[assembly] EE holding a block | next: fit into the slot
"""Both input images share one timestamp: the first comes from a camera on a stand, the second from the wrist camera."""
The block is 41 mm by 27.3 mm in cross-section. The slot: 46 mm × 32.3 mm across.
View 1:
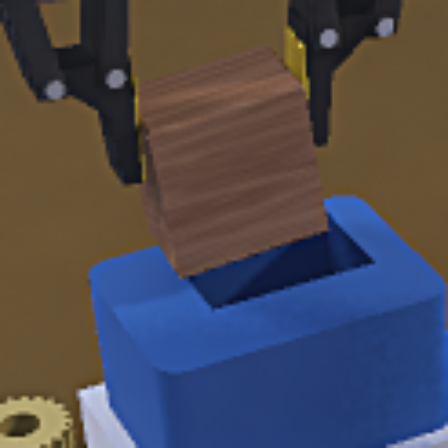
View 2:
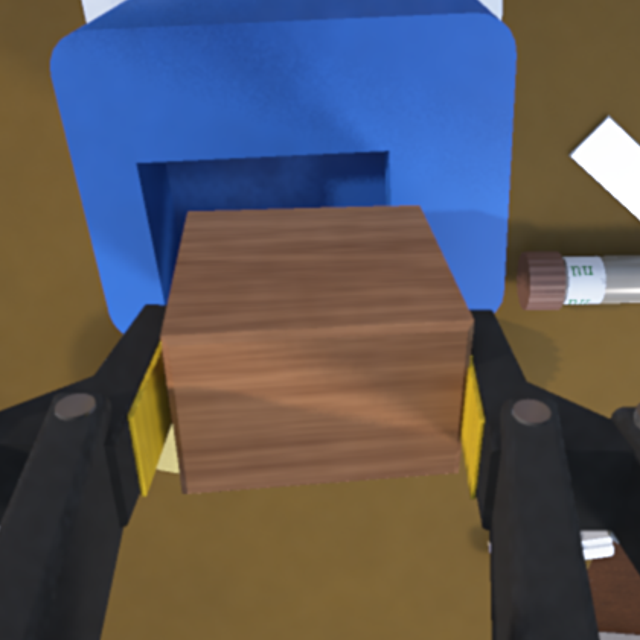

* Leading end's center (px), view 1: [238, 233]
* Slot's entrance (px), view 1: [271, 258]
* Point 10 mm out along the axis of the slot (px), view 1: [267, 224]
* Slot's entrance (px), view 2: [272, 236]
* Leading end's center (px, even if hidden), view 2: [307, 273]
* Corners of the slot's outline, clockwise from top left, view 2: [136, 163], [389, 150], [393, 302], [166, 314]
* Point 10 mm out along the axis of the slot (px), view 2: [268, 260]
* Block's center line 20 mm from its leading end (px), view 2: [313, 330]
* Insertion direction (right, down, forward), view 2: [-0.05, -0.48, 0.87]
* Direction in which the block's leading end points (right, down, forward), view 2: [-0.14, -0.48, 0.87]
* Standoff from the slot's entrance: 7 mm
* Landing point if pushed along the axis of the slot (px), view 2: [308, 256]
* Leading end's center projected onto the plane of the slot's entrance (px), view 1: [241, 257]
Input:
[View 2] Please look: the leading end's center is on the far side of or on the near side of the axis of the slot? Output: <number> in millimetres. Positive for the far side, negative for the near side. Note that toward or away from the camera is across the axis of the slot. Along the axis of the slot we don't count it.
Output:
3
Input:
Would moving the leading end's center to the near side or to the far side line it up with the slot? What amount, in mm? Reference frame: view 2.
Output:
3 mm to the near side
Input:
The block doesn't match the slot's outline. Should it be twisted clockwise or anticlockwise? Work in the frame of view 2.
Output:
anticlockwise
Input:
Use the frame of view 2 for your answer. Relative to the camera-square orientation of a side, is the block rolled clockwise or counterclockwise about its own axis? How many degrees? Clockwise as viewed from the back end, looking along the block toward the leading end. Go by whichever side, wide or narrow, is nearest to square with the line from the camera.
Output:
4° clockwise
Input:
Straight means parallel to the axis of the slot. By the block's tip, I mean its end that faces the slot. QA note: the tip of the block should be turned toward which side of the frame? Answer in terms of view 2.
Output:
Right
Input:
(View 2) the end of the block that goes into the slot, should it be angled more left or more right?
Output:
right
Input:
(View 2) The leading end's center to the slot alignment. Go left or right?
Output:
Left
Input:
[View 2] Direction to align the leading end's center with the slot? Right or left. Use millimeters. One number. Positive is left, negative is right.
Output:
7
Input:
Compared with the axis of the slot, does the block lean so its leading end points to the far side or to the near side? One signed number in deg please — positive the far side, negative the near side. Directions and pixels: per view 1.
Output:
1
